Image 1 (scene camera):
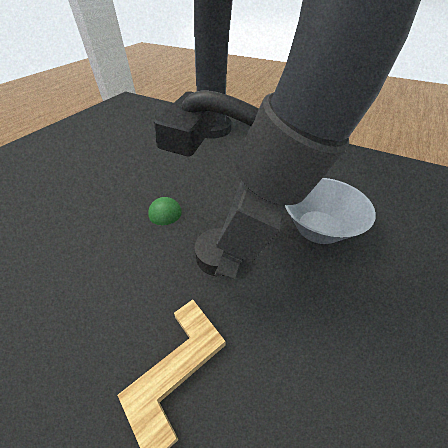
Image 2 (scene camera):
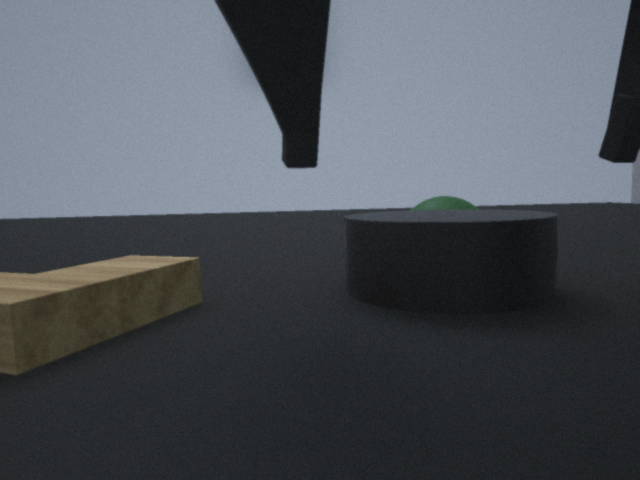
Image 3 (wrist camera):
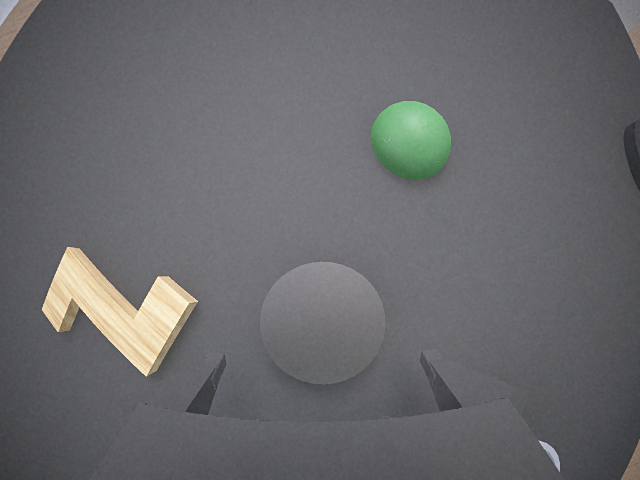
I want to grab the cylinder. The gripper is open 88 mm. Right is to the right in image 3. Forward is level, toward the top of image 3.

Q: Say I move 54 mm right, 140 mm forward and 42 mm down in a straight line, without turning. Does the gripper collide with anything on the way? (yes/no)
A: yes
